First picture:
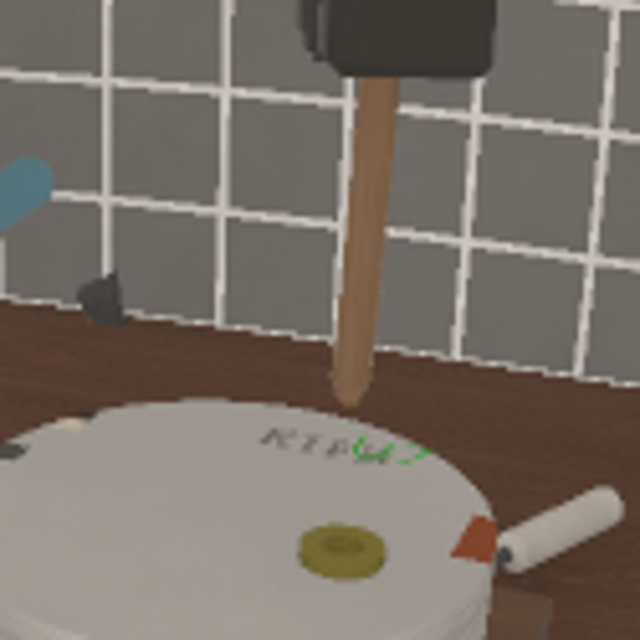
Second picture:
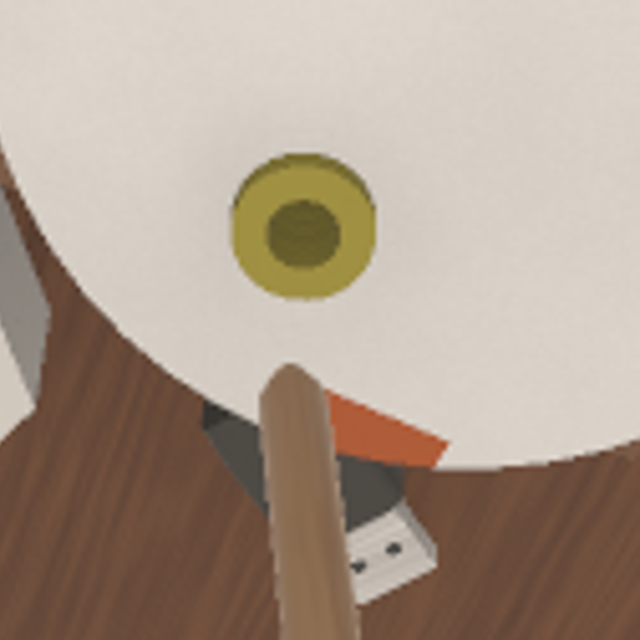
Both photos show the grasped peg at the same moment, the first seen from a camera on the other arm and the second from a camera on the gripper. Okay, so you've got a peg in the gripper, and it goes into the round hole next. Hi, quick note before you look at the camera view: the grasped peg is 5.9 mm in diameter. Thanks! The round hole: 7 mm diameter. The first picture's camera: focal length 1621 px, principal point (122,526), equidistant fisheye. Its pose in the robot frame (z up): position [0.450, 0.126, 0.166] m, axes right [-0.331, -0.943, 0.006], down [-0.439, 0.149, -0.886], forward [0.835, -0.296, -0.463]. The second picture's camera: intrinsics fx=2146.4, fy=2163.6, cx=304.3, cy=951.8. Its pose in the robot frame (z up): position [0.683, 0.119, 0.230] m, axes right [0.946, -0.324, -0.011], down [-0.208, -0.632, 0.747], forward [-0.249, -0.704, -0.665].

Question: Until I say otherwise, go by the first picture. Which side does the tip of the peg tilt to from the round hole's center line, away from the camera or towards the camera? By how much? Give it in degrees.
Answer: 6 degrees towards

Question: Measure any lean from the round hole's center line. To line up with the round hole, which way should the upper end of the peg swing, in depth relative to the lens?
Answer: Toward the lens

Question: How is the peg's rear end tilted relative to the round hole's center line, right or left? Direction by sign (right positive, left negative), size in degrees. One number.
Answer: 2

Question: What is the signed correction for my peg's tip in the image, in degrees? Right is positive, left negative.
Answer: 2°

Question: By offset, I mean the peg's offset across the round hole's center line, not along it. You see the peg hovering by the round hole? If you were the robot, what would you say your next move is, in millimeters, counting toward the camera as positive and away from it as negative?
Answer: -1.0 mm

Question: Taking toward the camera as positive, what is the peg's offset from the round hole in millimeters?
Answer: 1.0 mm
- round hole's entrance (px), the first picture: (342,545)
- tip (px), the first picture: (348,401)
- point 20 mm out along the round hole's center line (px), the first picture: (351,426)
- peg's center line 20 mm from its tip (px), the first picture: (362,269)
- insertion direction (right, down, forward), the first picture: [-0.01, 0.89, 0.46]
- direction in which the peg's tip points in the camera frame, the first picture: [-0.06, 0.92, 0.38]
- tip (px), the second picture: (289,377)
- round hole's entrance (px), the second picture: (303,235)
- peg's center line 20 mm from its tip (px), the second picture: (308,532)
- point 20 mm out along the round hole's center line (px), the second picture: (300,357)
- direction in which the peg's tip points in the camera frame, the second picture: [-0.08, -0.78, 0.62]
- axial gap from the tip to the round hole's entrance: 24.3 mm
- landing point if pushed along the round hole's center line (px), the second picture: (293,226)
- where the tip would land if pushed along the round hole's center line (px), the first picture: (337,547)
